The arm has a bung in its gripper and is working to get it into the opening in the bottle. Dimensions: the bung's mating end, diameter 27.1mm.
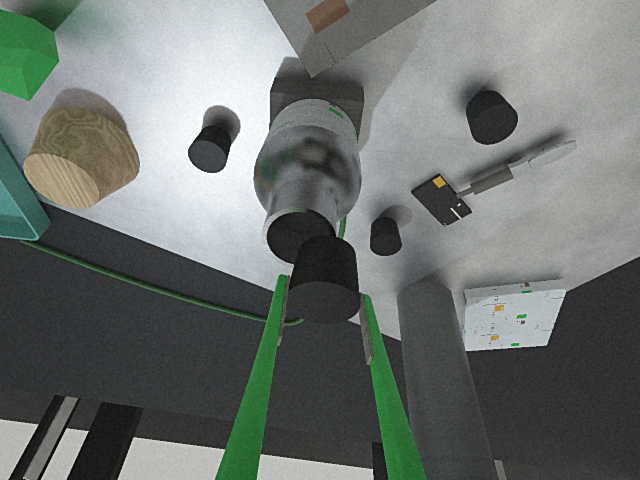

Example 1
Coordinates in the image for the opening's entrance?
(298, 239)

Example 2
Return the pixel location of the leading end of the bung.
(326, 255)

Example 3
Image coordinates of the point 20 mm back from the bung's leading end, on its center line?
(323, 294)

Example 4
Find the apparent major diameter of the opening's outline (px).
65 px

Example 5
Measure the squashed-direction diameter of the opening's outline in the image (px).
52 px

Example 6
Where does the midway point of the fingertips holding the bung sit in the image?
(324, 287)

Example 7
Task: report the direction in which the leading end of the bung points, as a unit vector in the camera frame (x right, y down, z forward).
[0.08, -0.72, 0.68]

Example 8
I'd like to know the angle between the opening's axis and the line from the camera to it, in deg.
36°

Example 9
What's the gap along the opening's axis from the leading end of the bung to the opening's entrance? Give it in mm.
2.6 mm

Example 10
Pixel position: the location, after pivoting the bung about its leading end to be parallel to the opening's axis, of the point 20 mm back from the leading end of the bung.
(325, 287)

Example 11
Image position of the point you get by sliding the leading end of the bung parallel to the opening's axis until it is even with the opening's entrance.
(327, 251)

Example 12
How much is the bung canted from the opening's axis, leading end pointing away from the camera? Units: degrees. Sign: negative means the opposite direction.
-11

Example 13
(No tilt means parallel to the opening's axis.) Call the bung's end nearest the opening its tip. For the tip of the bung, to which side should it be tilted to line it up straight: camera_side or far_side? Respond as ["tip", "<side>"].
["tip", "far_side"]

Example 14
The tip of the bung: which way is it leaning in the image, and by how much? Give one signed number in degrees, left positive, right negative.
-2°

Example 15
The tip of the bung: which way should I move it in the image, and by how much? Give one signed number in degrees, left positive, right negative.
2°

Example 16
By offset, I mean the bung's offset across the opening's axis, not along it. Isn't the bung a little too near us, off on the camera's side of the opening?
No
